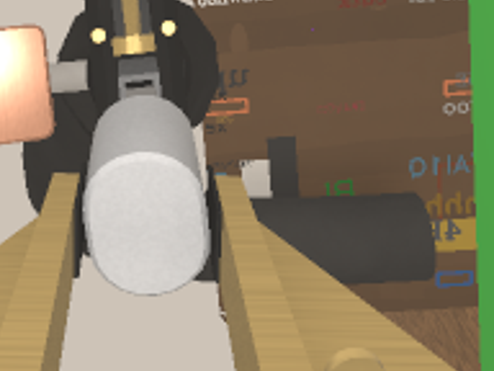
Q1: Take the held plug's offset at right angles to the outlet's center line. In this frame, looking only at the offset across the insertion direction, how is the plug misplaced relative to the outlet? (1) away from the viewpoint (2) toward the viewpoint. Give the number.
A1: 2

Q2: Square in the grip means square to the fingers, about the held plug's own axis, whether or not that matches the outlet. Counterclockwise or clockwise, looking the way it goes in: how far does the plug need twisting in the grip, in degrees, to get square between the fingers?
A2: clockwise, 8 degrees

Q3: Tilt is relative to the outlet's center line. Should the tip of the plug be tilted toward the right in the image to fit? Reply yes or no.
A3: no

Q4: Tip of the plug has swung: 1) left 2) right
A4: 2

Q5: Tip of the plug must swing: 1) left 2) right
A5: 1

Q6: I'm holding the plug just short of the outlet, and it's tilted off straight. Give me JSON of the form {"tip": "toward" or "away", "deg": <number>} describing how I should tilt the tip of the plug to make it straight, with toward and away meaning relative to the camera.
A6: {"tip": "away", "deg": 5}

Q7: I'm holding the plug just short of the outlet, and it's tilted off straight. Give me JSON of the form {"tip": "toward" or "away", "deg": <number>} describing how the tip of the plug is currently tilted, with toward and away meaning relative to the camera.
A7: {"tip": "toward", "deg": 5}
